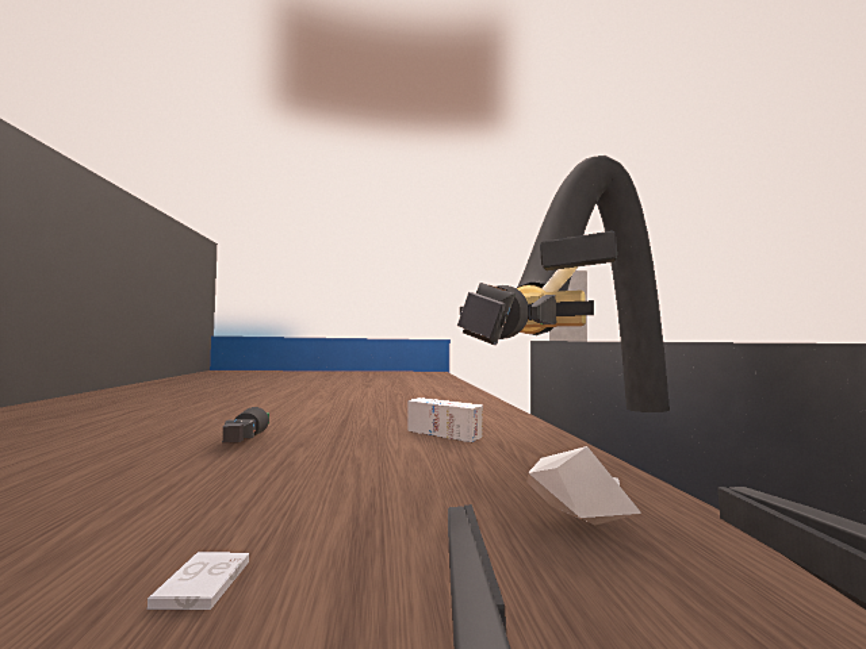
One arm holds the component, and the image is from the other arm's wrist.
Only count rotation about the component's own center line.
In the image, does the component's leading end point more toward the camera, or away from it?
toward
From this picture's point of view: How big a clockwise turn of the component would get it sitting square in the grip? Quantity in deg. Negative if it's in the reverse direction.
-22
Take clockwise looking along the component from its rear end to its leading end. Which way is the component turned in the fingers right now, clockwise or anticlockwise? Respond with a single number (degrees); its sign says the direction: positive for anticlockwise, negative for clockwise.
+22
